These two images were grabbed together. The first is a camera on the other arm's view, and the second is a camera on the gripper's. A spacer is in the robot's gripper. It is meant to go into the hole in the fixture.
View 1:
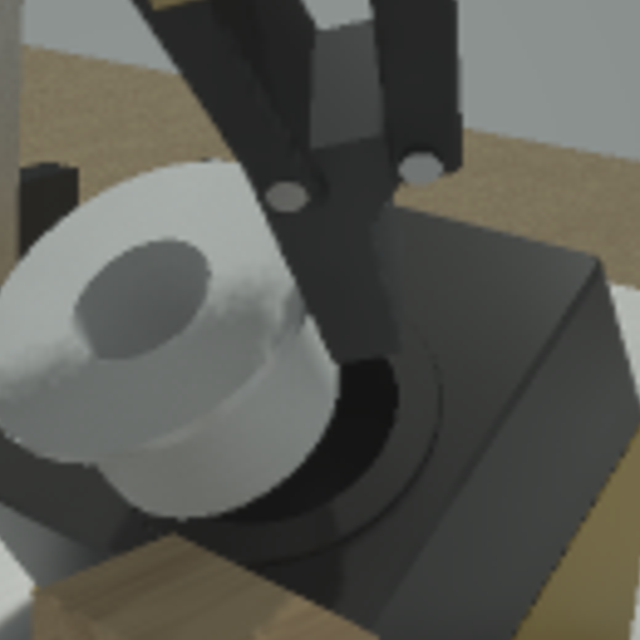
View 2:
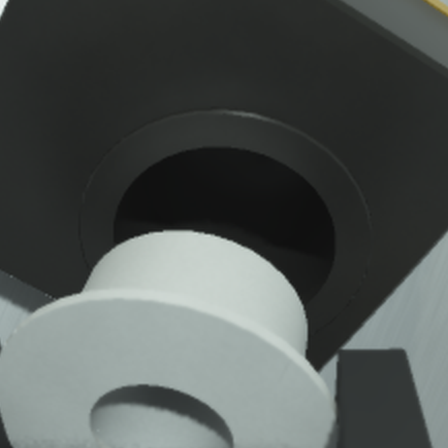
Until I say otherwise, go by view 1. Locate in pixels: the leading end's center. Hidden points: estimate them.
(216, 407)
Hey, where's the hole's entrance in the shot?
(275, 416)
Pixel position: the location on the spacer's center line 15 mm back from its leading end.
(171, 342)
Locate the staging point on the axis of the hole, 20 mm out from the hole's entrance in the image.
(230, 332)
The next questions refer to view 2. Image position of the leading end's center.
(193, 325)
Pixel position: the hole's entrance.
(223, 245)
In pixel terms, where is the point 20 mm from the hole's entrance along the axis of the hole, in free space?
(212, 321)
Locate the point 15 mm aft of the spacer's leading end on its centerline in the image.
(174, 389)
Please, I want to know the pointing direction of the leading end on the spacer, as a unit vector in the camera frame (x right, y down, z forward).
[0.10, -0.44, 0.89]
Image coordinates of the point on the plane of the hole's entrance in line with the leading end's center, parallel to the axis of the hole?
(201, 277)
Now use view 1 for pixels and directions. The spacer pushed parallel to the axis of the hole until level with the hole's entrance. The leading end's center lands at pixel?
(246, 458)
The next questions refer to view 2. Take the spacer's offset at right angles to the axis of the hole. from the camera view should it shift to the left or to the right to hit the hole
to the right
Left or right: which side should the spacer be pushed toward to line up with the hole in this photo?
right
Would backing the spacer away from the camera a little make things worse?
Yes
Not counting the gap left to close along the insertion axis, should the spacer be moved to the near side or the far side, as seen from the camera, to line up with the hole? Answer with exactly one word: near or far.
near
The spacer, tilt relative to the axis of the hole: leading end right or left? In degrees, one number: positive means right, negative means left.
4.3
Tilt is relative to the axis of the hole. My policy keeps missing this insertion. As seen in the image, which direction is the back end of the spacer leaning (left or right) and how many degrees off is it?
Left, 4.3 degrees
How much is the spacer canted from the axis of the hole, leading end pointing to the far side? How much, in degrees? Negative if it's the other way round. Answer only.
-0.8
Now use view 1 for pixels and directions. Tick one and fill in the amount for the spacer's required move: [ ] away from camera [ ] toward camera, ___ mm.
Away from camera, 4.6 mm
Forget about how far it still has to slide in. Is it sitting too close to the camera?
Yes
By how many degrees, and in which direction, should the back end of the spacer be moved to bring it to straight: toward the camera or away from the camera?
1.9°, toward the camera
